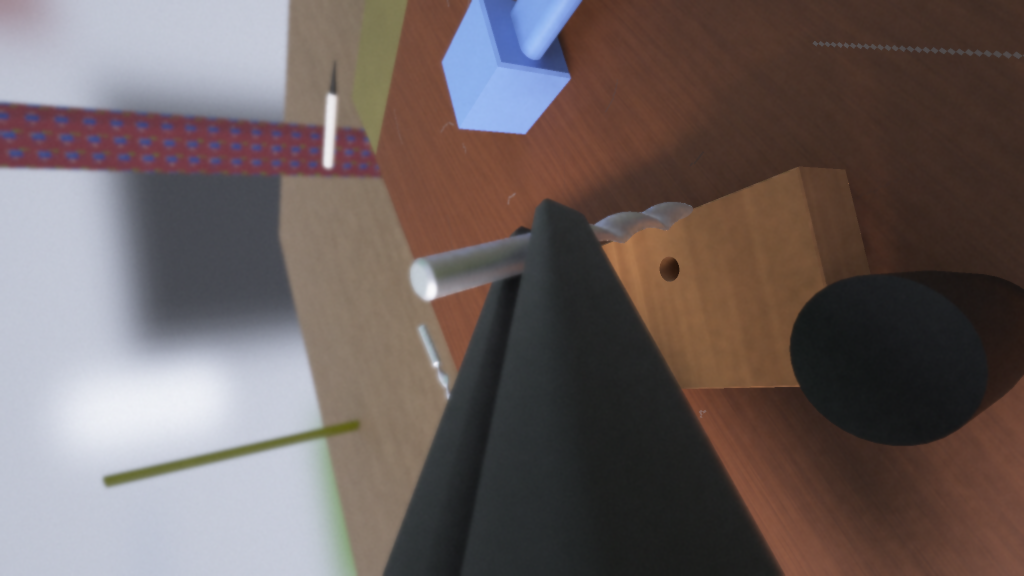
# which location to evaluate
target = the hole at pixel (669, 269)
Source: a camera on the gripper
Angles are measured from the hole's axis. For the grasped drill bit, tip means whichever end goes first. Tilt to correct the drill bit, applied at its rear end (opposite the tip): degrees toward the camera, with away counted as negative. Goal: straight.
-8°

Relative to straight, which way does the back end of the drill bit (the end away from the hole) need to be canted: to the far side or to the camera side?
Far side

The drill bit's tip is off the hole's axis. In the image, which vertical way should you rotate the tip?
Down

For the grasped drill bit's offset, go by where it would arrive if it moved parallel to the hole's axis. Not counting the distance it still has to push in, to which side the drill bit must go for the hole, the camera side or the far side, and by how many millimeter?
To the far side, 10.6 mm.

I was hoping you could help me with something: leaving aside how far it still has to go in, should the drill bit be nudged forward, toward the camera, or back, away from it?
back

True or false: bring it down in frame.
True

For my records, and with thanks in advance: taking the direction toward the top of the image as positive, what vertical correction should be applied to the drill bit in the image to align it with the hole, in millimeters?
-12.0 mm

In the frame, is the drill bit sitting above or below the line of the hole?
Above
